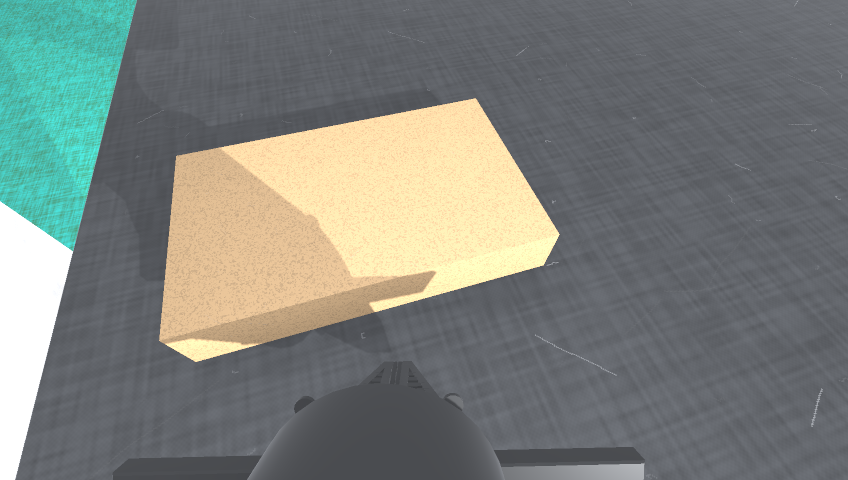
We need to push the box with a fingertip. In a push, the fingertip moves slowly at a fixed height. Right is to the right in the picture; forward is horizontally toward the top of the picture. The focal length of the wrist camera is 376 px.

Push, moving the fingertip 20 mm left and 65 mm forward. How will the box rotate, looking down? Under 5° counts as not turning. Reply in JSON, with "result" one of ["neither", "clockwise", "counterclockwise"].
{"result": "neither"}

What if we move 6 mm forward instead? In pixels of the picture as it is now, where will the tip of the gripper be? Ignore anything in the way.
(398, 356)

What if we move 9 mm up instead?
(396, 364)

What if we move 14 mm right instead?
(432, 371)
